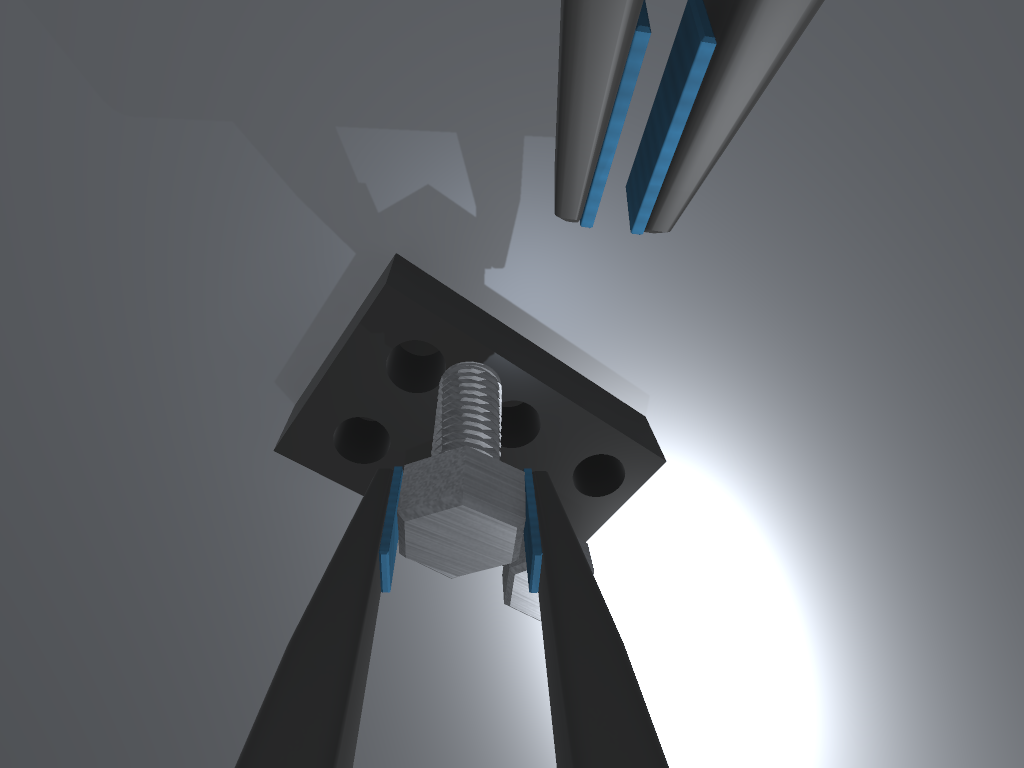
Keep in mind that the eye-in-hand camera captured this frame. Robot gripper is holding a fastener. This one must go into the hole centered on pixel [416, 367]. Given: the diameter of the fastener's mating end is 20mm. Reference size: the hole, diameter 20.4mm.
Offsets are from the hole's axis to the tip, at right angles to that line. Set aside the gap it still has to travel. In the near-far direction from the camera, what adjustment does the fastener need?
Move it farther from the camera.

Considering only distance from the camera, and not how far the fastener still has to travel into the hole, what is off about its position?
It is too close to the camera

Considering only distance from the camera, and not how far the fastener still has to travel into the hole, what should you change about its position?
Move it farther from the camera

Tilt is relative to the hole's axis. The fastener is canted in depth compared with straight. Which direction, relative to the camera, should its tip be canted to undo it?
Away from the camera

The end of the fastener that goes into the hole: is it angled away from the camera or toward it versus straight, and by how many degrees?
Toward the camera, 14°

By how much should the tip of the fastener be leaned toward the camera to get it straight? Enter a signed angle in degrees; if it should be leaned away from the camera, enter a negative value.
-14°

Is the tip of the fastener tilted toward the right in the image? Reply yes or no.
yes

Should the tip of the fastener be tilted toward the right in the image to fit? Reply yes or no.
no

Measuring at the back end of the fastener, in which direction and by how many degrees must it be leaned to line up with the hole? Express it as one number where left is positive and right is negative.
-2°

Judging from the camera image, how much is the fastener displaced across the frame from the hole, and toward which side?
18.3 mm toward the right

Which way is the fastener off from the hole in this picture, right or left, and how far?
Right, 18.3 mm

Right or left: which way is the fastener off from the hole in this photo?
It's off to the right.
